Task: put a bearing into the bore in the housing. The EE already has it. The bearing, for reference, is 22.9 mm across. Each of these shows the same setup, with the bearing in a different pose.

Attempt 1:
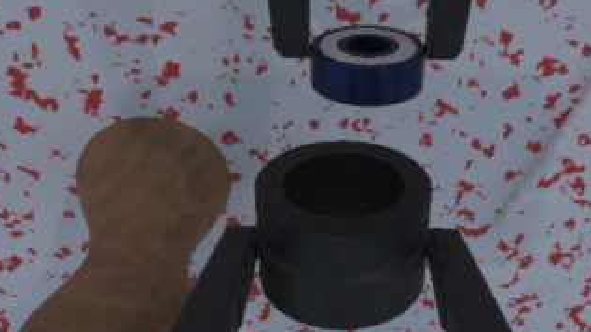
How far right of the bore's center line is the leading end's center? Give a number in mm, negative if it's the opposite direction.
4.2
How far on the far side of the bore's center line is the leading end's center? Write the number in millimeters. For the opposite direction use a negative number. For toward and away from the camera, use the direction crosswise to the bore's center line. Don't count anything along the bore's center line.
17.5
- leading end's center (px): (367, 81)
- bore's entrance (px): (343, 183)
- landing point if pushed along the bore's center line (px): (365, 139)
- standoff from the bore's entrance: 13.5 mm

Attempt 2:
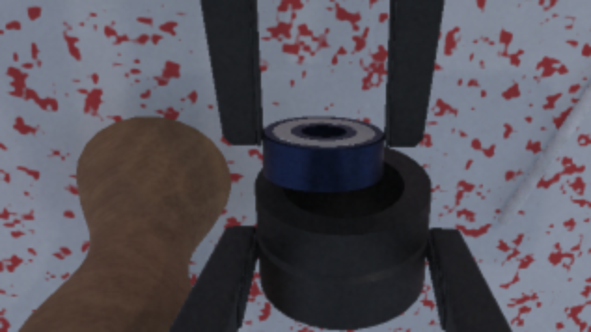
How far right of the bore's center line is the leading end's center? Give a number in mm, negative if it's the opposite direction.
-4.0
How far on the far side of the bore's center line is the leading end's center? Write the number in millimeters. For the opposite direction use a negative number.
-0.1
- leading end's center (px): (323, 171)
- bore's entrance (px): (343, 183)
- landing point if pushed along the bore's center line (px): (323, 183)
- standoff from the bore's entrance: 2.7 mm

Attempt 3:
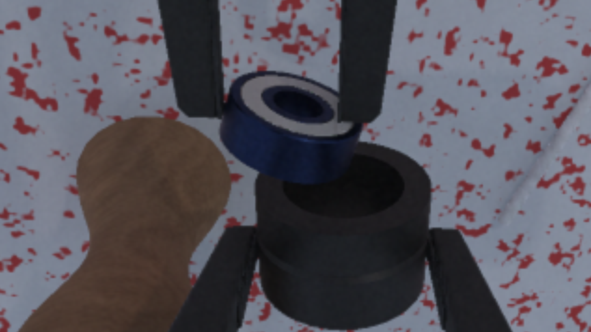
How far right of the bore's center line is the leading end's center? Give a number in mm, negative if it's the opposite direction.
-10.4
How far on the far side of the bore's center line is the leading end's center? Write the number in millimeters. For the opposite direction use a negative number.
-10.8
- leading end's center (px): (285, 144)
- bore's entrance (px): (343, 183)
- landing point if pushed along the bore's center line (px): (288, 215)
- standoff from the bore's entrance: 14.8 mm

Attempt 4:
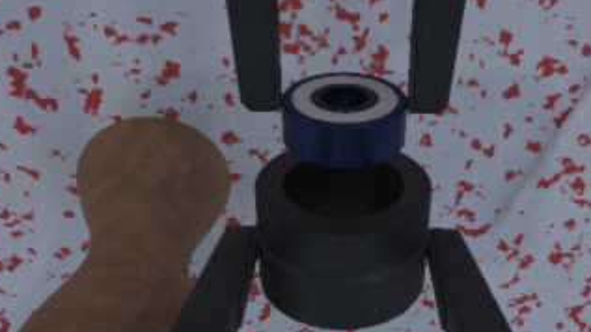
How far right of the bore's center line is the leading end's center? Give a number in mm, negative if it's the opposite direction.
0.0
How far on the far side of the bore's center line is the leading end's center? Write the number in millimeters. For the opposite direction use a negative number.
0.0
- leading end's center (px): (344, 136)
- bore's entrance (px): (343, 183)
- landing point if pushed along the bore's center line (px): (343, 183)
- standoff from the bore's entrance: 10.4 mm

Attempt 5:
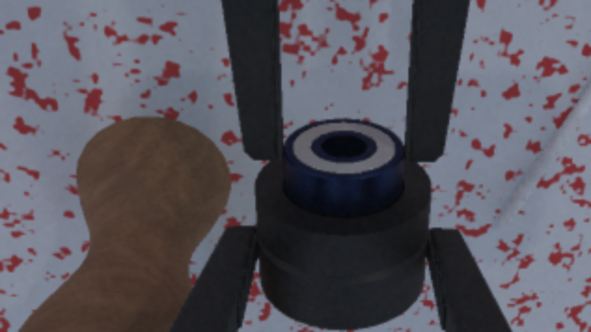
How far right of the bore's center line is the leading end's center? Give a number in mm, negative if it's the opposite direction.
0.0
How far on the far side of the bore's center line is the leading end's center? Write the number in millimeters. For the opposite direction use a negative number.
0.1
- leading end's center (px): (343, 182)
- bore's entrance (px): (343, 183)
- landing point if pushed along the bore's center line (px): (343, 182)
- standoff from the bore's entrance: 0.2 mm

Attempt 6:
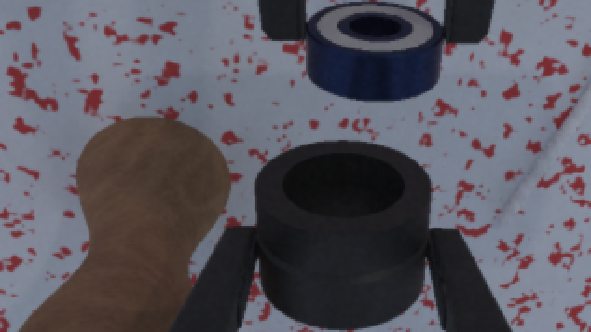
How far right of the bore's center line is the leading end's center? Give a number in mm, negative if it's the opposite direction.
4.9
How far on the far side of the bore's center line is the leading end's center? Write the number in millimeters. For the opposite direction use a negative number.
-4.3
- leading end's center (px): (372, 69)
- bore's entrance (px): (343, 183)
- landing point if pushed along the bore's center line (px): (368, 195)
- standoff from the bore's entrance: 25.8 mm

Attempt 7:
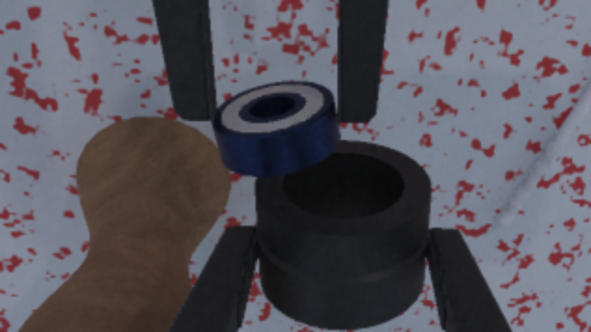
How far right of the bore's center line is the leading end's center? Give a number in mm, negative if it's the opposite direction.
-11.8
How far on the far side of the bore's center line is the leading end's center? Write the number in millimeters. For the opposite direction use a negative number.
1.3
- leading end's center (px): (281, 144)
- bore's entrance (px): (343, 183)
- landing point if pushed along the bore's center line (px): (282, 180)
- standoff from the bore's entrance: 7.9 mm

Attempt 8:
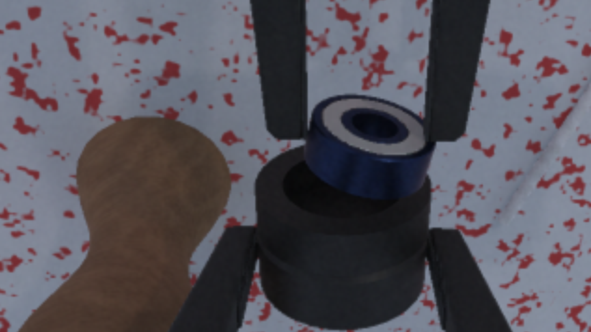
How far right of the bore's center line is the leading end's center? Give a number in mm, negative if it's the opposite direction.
3.9
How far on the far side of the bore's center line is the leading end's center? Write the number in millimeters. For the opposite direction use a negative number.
-4.0
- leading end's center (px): (364, 162)
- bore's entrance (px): (343, 183)
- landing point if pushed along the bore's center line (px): (363, 195)
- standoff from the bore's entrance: 7.2 mm
